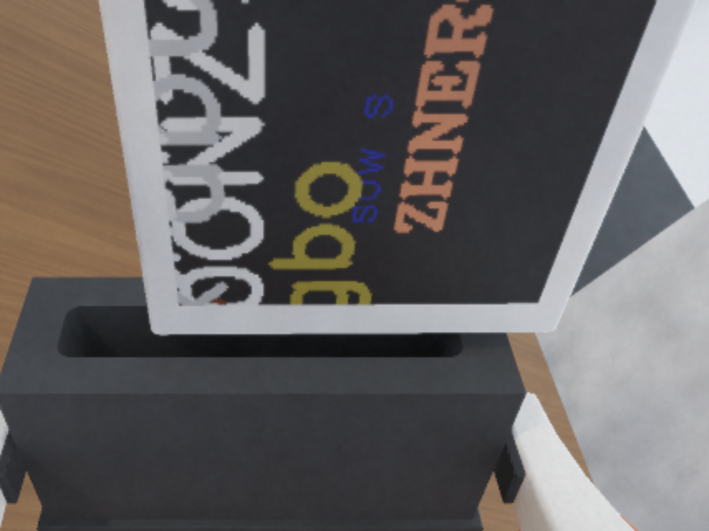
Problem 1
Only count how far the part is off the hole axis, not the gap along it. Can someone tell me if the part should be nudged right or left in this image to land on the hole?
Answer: It should be nudged left.

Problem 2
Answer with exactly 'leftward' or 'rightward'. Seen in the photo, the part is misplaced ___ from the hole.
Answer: rightward

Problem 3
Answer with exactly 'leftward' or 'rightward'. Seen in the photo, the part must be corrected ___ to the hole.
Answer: leftward
